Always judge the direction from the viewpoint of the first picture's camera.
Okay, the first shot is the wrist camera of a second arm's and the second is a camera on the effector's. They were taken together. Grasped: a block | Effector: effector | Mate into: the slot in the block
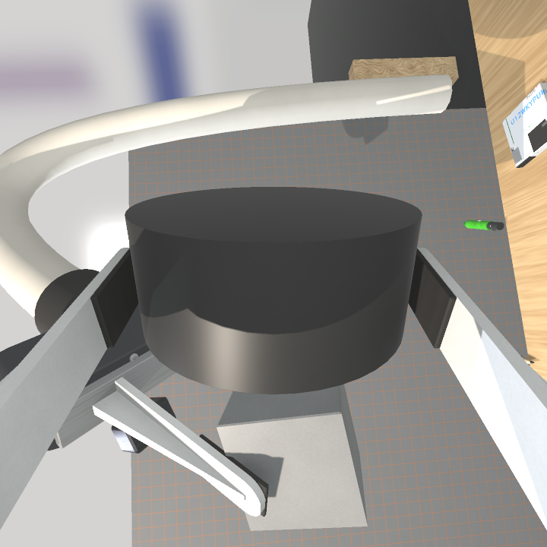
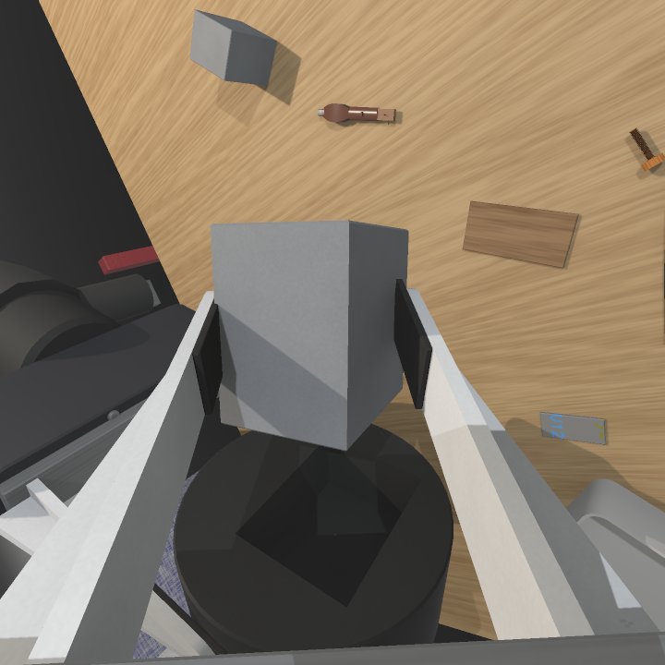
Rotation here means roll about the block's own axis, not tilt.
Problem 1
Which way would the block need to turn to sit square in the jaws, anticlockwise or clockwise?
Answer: Clockwise
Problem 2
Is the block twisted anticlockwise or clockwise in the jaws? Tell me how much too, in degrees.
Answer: Anticlockwise, 28°
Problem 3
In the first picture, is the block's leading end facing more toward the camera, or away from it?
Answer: Toward
